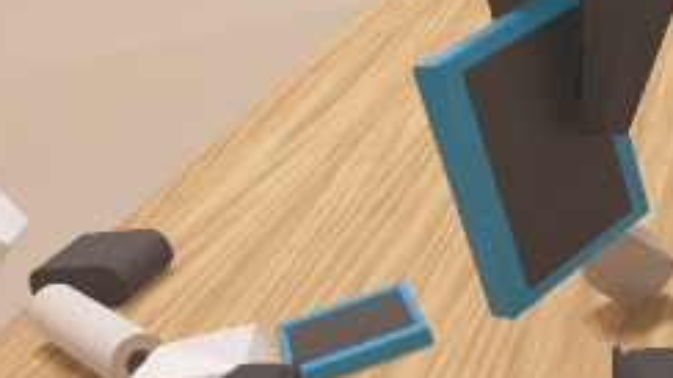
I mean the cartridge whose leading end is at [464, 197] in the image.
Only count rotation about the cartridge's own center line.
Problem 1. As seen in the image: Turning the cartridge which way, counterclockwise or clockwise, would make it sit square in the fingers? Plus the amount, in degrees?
2° clockwise
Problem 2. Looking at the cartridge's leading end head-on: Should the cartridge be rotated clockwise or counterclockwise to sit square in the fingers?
Clockwise
